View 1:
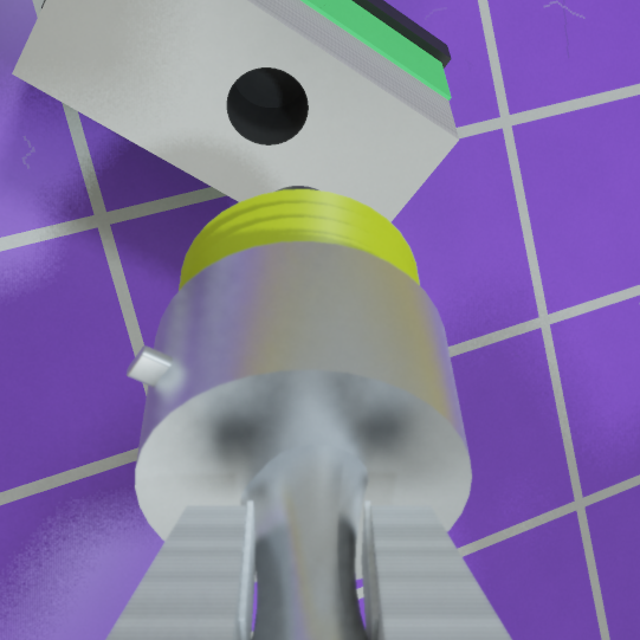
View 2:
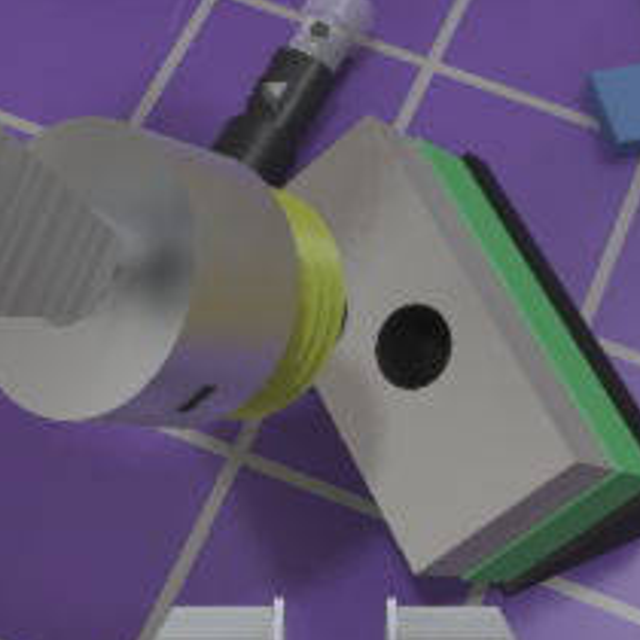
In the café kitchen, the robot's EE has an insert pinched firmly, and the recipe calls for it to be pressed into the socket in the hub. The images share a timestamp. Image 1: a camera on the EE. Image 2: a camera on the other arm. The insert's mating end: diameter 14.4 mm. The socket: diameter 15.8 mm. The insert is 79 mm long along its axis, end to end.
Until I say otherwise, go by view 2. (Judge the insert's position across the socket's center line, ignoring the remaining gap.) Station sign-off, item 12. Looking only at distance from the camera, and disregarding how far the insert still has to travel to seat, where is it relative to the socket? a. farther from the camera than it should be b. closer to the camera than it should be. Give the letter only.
b
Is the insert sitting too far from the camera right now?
No
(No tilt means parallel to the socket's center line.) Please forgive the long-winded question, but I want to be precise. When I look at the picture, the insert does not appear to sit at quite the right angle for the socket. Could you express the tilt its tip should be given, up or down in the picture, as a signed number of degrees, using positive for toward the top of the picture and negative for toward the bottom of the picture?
-3.0°
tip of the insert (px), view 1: [298, 223]
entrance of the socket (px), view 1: [267, 107]
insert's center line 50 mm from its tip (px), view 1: [303, 468]
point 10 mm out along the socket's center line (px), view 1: [265, 131]
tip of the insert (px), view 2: [309, 315]
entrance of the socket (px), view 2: [413, 346]
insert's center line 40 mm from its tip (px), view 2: [143, 281]
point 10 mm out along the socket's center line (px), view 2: [385, 338]
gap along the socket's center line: 43.3 mm
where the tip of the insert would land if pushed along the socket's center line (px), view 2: [442, 355]
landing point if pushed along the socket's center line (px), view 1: [300, 104]
